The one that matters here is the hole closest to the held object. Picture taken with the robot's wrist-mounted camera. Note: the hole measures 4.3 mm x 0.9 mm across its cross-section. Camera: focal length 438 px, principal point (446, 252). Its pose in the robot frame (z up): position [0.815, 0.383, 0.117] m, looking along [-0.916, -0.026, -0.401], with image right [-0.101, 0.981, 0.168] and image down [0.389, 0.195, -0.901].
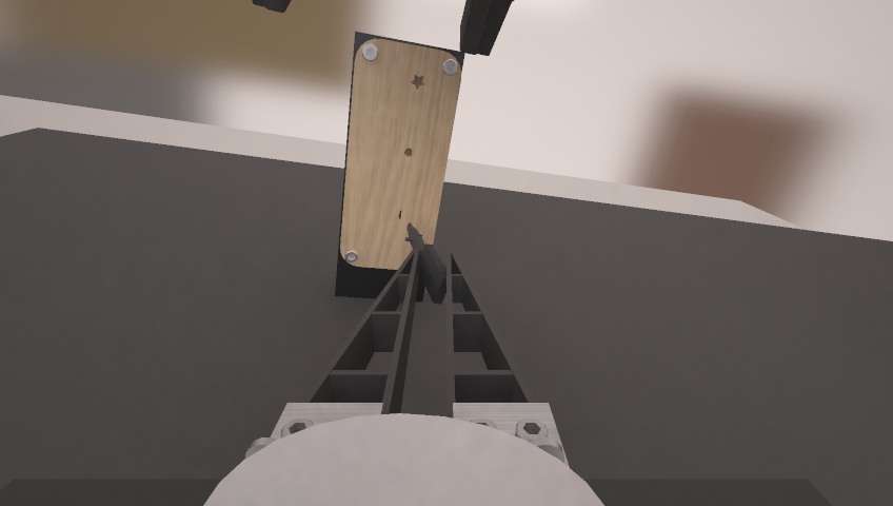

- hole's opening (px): (400, 215)
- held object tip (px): (408, 225)
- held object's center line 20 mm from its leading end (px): (419, 248)
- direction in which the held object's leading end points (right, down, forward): [-0.30, -0.49, 0.82]
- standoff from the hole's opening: 15 mm
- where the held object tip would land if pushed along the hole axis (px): (405, 213)
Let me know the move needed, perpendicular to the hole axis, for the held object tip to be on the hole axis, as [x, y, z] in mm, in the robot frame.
[0.6, -2.2, -1.2]
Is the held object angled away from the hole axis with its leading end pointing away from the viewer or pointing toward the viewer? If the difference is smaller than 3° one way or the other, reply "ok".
toward
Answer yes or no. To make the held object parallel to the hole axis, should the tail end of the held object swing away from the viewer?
no
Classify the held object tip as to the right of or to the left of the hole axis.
right
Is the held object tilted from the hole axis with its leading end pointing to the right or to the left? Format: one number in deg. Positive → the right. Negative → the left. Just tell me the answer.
-8.4
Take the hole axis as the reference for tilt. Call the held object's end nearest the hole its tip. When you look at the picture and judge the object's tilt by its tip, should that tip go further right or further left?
The tip should go further right.
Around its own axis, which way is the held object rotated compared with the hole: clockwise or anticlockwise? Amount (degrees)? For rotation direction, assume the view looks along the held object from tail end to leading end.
Unclear from this view: somewhere between 16.0° clockwise and 14.0° anticlockwise. A closer look or another angle would help.
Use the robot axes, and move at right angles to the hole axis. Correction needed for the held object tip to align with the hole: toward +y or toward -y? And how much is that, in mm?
2 mm -y
